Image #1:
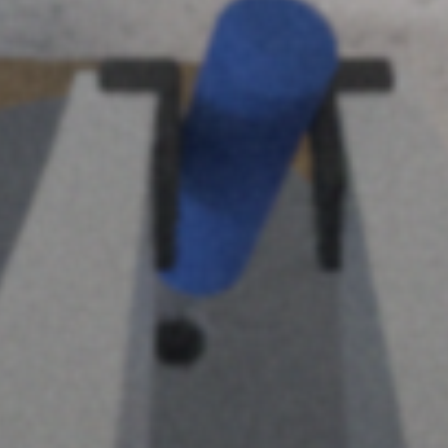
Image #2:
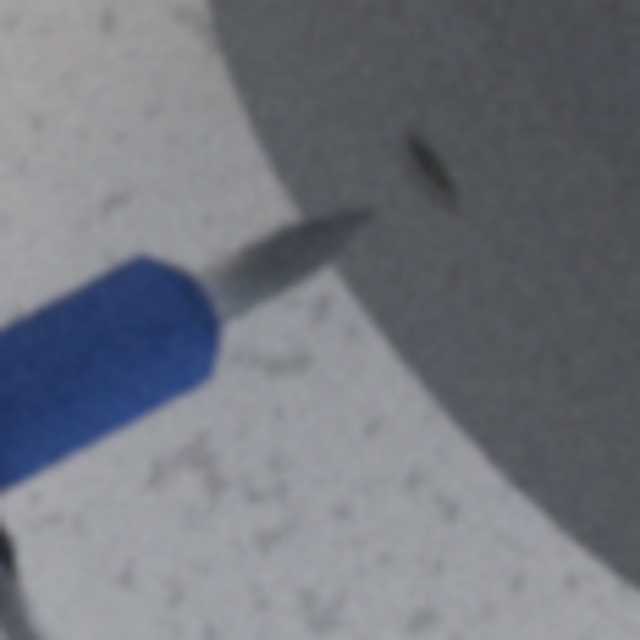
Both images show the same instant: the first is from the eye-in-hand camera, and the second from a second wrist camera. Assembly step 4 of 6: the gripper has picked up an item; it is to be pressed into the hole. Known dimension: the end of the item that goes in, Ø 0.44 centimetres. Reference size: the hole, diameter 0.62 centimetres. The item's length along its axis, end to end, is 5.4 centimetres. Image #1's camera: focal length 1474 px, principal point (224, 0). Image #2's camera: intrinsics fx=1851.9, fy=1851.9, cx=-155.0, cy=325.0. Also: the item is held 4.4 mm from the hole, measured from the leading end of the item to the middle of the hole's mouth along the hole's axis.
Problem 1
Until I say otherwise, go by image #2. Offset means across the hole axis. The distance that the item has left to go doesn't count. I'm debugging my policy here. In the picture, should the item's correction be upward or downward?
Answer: Upward
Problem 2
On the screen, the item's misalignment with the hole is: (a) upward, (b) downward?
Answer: (b) downward
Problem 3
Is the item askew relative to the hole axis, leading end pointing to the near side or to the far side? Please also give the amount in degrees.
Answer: 8.7° to the far side
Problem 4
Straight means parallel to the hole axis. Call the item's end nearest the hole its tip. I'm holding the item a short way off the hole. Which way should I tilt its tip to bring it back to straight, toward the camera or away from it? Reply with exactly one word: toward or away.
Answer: toward
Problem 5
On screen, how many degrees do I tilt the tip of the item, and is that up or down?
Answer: 6.8°, up
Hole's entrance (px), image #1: (178, 337)
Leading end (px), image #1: (170, 318)
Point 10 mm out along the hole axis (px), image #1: (176, 292)
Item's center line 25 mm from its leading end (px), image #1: (213, 207)
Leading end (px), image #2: (375, 210)
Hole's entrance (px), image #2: (421, 166)
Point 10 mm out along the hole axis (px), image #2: (305, 248)
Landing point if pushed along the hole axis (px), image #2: (425, 174)
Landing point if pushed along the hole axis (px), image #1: (172, 337)
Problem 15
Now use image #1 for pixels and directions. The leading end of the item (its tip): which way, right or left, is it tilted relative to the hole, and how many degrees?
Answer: Left, 10.2°
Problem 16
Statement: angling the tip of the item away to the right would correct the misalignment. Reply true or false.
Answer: true
